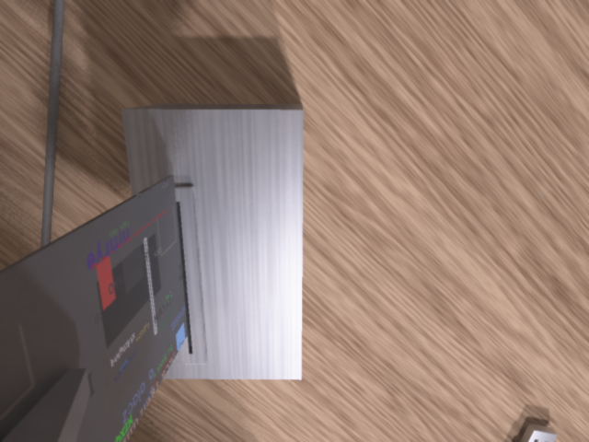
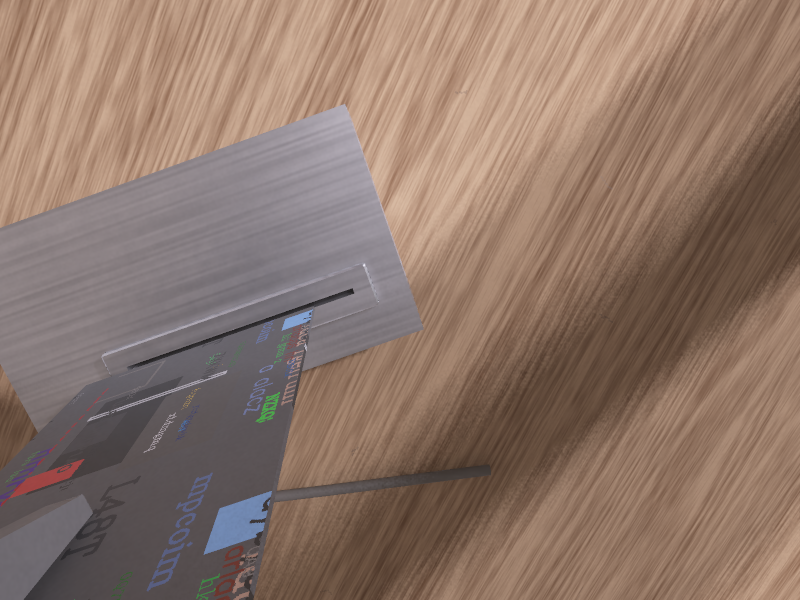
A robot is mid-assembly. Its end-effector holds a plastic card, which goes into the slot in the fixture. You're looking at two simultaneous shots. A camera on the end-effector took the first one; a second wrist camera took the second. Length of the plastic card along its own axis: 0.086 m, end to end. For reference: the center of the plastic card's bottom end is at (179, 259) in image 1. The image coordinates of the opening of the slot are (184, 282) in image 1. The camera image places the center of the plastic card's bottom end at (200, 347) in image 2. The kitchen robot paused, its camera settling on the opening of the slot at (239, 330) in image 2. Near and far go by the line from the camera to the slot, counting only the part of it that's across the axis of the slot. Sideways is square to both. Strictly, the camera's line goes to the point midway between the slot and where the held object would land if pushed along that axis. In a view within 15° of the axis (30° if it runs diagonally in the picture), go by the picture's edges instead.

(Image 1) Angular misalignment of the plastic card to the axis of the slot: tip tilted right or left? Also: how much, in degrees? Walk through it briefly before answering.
Tip at (179, 259)
50 mm back along its center line: (96, 357)
If it were straight, that would be at (113, 358)
The difference has a component of 15.3 px left
At about 5.12 px/mm, that's 15.3 / 5.12 = 3.0 mm
Its rear end leans asin(3.0 / 50) = 3° that way, so its tip points right
Answer: 3° right
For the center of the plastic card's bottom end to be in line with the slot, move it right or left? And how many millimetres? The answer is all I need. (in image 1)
5.0 mm right
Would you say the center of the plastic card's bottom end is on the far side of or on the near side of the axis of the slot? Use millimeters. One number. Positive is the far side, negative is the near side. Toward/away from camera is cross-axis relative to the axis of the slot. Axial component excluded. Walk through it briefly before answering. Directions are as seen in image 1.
Image 1: tip at (179, 259), slot at (184, 282)
Image 2: tip at (200, 347), slot at (239, 330)
Let g be the gap along the axis, d the offset away from image 1's camera, and s the offset to the right in image 1
s ≈ -5.0 mm
In image 1 it looks -5.5 mm out along the axis: 0.5 g + 0.87 d + 0.03 s = -5.5
In image 2 it looks 8.0 mm out along the axis: 0.35 g - 0.39 d - 0.85 s = 8.0
Solving: g = 2.4 mm, d = -7.5 mm
Answer: -7.5
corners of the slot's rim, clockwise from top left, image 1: (175, 204), (180, 204), (192, 351), (188, 351)
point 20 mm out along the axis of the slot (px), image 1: (166, 314)
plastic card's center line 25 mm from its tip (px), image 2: (165, 398)
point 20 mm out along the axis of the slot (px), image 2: (217, 359)
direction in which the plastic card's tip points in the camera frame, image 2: [-0.07, -0.30, 0.95]
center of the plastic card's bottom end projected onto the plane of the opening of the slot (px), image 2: (203, 344)
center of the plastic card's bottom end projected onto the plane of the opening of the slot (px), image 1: (181, 256)
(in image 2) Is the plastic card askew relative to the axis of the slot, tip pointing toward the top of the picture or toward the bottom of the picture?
up
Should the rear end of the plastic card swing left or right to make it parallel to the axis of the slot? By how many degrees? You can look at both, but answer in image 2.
1° left
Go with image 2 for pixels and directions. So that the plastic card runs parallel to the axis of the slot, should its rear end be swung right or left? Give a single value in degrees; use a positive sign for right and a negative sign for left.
-1
